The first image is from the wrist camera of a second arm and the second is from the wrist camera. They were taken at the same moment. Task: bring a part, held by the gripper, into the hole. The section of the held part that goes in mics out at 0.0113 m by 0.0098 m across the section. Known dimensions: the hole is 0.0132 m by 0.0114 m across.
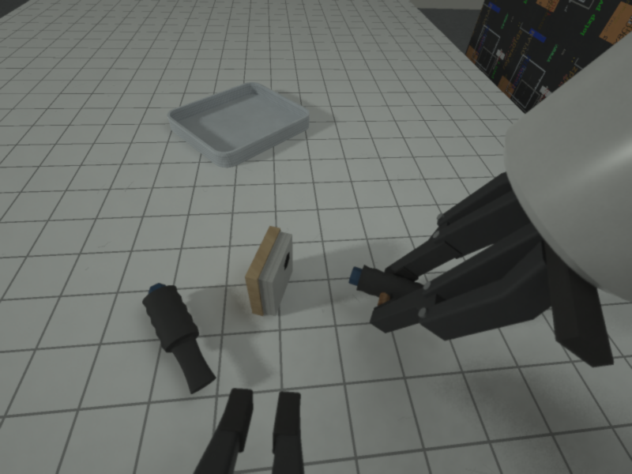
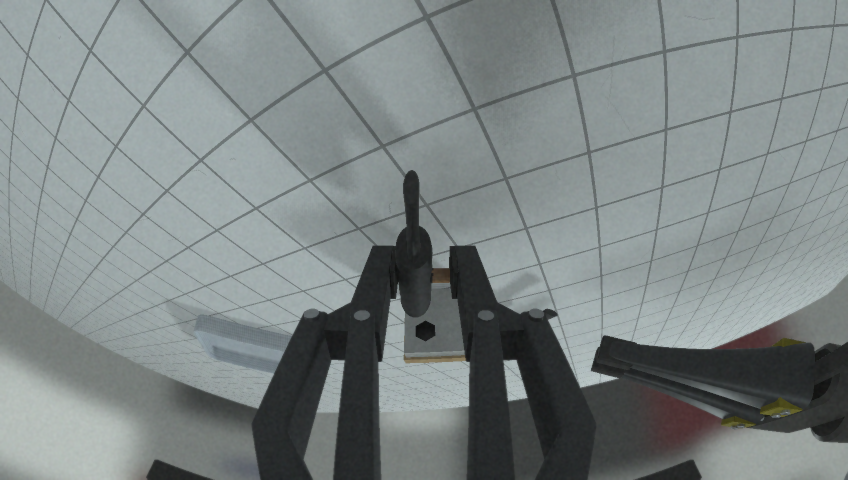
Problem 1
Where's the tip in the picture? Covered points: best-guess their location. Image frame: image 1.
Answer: (351, 274)
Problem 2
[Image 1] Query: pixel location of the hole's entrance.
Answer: (287, 261)
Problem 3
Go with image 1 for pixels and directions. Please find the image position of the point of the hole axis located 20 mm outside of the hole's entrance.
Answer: (316, 268)
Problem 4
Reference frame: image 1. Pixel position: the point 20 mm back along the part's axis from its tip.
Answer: (382, 285)
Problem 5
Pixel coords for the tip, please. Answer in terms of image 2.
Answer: (415, 301)
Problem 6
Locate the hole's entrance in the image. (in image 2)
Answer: (425, 330)
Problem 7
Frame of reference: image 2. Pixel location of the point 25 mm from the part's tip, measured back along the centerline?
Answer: (414, 273)
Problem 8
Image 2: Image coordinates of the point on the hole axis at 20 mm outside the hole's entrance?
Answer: (421, 317)
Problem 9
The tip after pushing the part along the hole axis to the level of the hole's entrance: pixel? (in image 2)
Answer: (425, 334)
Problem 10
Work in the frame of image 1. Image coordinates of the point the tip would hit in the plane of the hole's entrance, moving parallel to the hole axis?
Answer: (286, 259)
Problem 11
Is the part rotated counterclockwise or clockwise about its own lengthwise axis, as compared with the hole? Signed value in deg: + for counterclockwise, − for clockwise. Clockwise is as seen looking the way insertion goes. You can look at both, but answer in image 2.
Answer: 0
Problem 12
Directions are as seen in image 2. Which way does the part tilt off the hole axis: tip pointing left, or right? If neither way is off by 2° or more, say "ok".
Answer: Left
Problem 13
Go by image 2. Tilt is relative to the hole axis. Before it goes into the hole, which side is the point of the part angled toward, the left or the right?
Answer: It's angled toward the left.
